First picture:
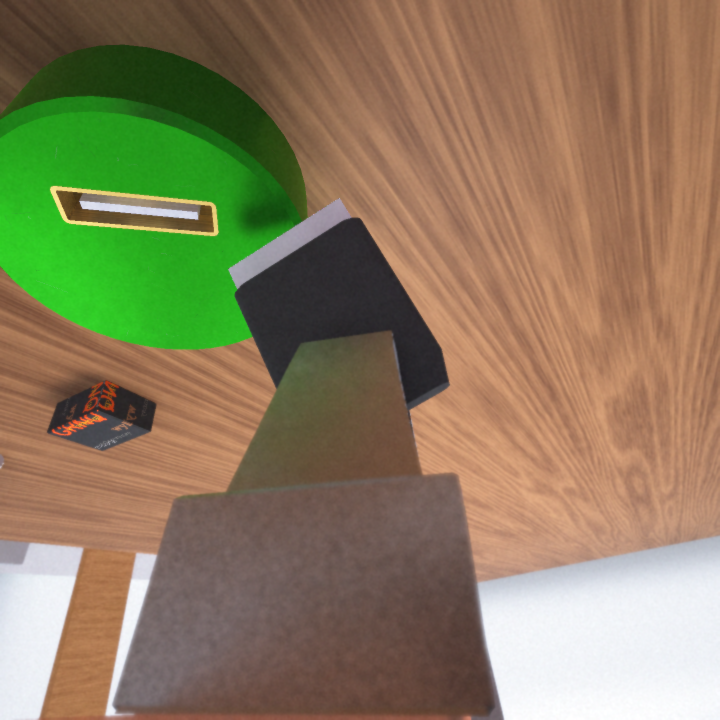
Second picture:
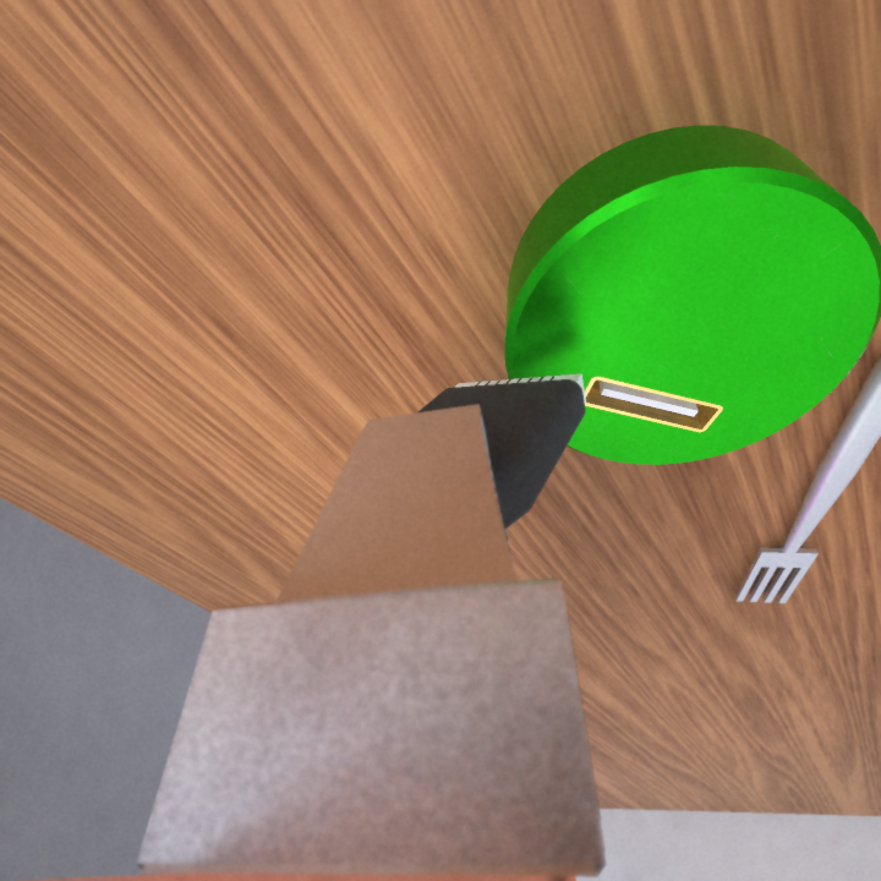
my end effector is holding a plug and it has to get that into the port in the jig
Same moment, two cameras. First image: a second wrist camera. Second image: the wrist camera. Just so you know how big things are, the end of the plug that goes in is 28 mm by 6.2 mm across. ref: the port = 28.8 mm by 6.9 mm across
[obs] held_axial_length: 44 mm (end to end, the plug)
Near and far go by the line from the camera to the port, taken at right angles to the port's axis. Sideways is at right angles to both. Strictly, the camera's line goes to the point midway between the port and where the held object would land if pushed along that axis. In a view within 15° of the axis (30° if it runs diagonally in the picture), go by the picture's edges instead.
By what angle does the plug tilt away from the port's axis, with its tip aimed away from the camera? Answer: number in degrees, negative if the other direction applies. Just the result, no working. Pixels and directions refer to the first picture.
-5

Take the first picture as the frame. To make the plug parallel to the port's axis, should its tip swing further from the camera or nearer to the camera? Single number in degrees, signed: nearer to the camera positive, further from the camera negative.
-5

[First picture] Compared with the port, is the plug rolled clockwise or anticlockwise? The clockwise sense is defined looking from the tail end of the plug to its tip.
Anticlockwise

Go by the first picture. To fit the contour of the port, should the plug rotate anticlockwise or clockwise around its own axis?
Clockwise

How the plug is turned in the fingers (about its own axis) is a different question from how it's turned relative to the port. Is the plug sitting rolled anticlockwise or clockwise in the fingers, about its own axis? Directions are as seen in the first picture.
Anticlockwise
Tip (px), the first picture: [288, 240]
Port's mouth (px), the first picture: [140, 212]
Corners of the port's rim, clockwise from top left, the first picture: [55, 189], [211, 205], [214, 232], [68, 219]
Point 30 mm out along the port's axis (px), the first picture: [103, 321]
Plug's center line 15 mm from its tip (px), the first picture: [317, 294]
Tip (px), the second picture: [519, 391]
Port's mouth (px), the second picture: [650, 405]
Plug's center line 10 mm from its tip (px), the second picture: [502, 410]
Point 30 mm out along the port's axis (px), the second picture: [678, 514]
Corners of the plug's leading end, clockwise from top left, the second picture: [459, 382], [582, 373], [586, 401], [465, 407]
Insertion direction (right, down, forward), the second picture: [0.12, -0.70, 0.70]
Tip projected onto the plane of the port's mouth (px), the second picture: [519, 376]
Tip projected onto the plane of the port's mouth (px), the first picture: [288, 224]
